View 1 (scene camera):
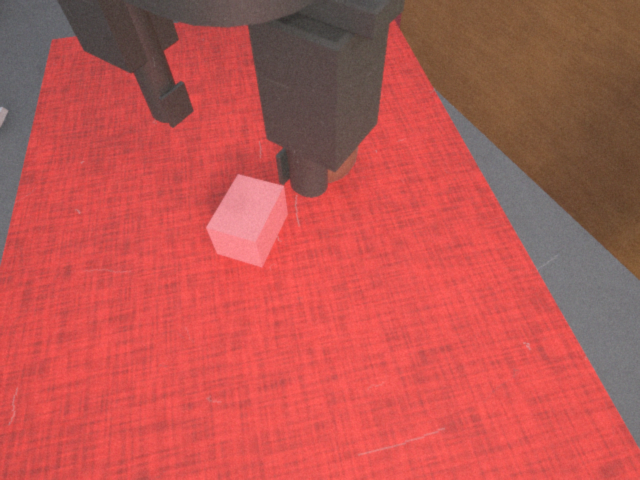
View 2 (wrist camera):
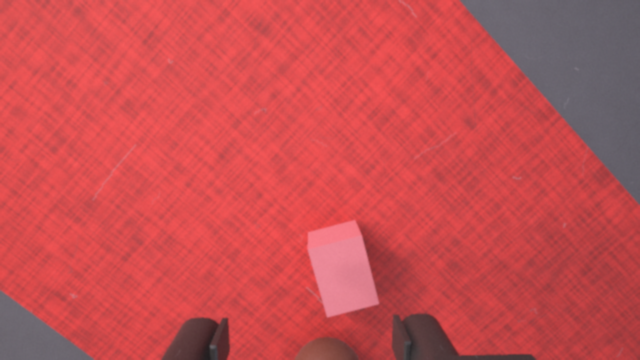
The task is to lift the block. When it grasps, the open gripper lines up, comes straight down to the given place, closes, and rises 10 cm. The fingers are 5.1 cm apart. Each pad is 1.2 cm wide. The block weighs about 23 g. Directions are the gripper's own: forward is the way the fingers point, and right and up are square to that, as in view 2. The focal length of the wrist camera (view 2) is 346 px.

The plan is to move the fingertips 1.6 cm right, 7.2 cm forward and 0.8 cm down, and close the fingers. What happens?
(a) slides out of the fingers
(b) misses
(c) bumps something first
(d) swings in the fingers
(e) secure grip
e
